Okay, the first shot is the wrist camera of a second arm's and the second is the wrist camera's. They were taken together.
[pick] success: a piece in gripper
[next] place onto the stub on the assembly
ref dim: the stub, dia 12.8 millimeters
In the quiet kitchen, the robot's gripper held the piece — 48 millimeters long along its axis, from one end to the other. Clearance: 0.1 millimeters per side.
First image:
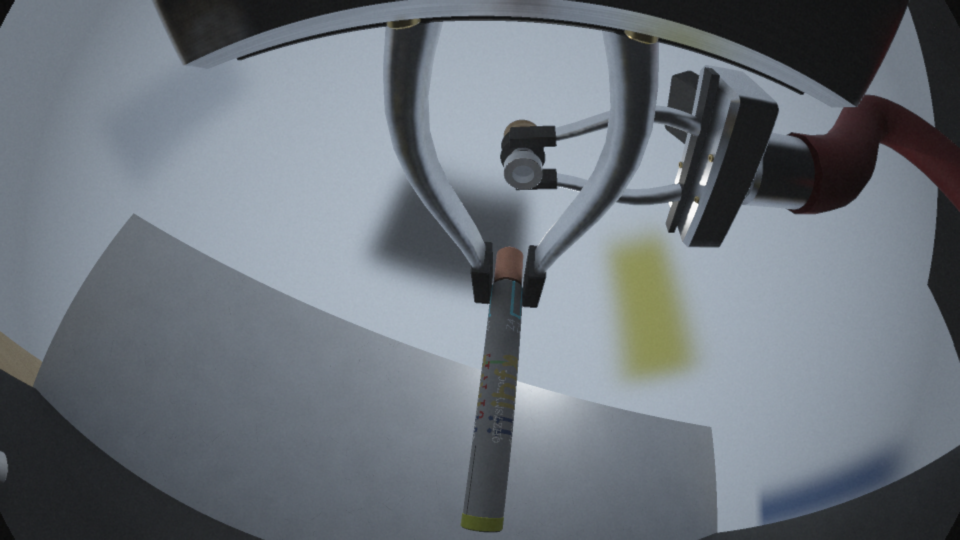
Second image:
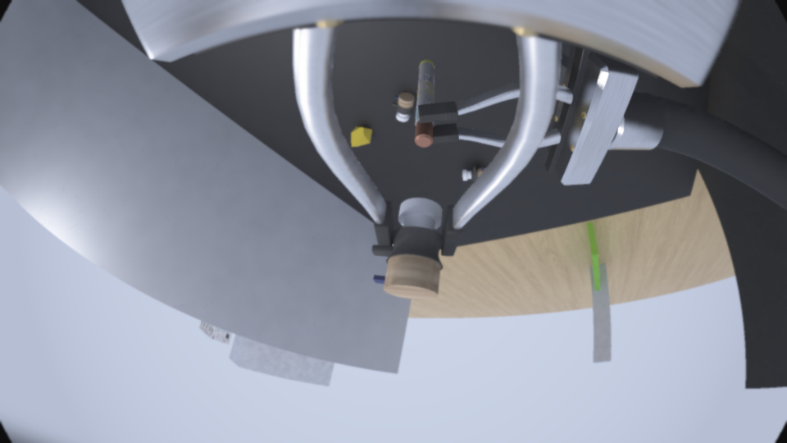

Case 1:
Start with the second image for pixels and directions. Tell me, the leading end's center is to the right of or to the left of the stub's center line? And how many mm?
0.6 mm right

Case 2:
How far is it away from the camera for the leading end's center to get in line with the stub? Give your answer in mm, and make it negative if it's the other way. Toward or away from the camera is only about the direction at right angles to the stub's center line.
4.4

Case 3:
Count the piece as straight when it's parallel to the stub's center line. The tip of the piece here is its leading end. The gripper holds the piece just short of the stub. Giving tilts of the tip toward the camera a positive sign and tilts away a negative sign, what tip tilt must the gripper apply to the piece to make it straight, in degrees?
-2°
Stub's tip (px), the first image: (510, 253)
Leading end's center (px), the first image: (523, 174)
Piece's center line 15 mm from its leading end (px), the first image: (522, 160)
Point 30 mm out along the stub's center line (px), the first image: (513, 209)
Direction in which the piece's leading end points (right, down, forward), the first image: [-0.09, 0.78, -0.62]
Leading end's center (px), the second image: (421, 209)
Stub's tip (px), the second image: (423, 142)
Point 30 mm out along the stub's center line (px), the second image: (422, 174)
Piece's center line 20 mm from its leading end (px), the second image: (417, 241)
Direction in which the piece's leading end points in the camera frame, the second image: [0.15, -0.87, 0.47]
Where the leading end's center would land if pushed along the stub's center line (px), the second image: (424, 137)
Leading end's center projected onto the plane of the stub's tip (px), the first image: (519, 252)
